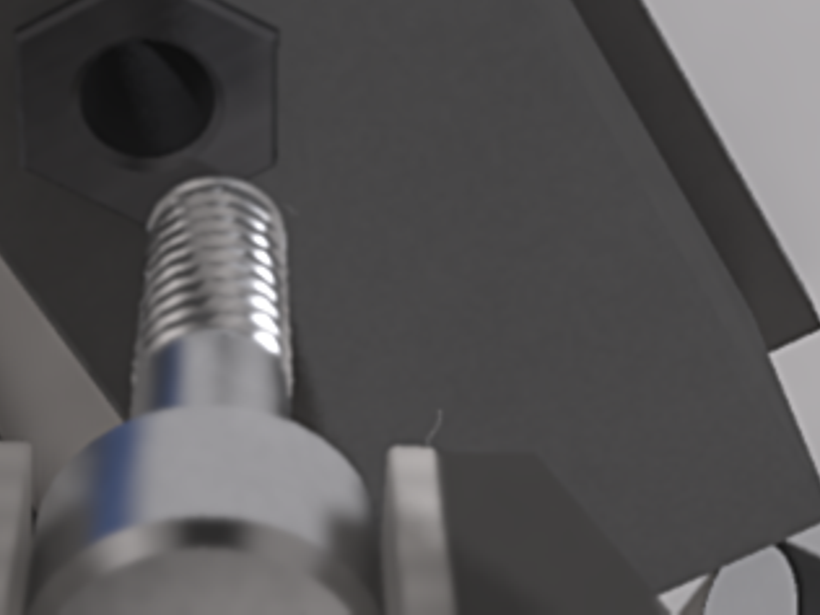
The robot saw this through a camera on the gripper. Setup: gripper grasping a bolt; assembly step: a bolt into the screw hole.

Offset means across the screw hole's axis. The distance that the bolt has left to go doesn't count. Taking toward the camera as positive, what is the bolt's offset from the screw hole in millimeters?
-2 mm
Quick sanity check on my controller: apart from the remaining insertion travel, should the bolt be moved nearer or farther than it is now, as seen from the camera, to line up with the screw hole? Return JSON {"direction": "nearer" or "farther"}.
{"direction": "nearer"}
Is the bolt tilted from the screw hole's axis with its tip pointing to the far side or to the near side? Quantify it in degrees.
0°
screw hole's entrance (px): [146, 105]
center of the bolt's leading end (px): [216, 232]
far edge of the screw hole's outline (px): [143, 164]
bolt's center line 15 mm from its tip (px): [210, 424]
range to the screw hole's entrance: 10.8 cm
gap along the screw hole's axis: 9 mm
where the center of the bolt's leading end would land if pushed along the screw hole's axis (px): [219, 142]
